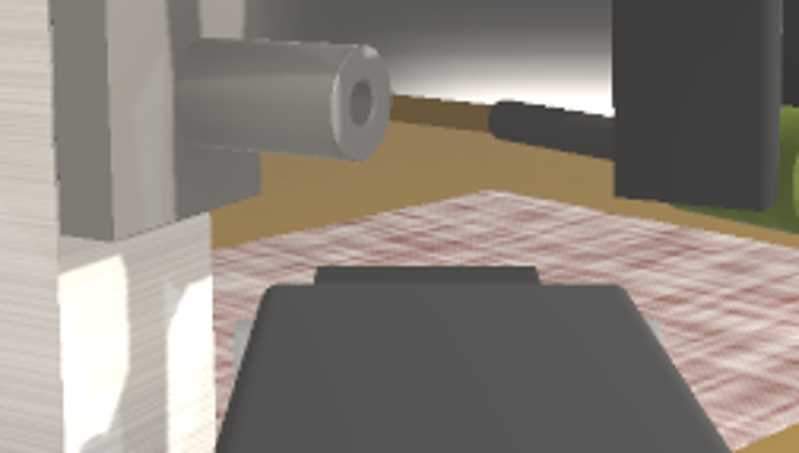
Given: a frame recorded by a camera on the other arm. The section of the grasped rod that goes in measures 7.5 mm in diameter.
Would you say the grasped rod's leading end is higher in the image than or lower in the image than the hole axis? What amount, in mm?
Lower, 1 mm

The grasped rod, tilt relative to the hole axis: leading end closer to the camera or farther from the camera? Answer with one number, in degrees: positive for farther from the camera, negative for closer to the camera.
22

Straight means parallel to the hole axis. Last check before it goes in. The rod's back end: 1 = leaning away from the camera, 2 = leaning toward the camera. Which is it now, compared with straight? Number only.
2

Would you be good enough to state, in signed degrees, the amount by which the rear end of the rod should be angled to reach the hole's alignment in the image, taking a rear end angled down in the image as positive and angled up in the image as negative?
-4°

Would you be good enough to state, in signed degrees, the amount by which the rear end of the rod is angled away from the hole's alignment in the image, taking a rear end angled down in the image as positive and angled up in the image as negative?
+4°

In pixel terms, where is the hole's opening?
[363, 103]

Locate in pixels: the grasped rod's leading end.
[503, 119]

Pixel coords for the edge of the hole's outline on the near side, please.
[351, 102]

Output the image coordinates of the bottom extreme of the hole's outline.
[361, 126]

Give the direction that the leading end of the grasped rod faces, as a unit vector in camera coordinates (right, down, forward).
[-0.63, -0.09, 0.77]

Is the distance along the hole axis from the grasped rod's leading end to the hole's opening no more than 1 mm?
No

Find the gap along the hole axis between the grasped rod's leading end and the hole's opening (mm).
29 mm

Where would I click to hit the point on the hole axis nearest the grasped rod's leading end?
[502, 114]

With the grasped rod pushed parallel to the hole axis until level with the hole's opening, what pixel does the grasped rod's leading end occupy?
[364, 109]

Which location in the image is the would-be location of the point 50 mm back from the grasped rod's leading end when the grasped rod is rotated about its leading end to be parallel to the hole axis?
[774, 140]
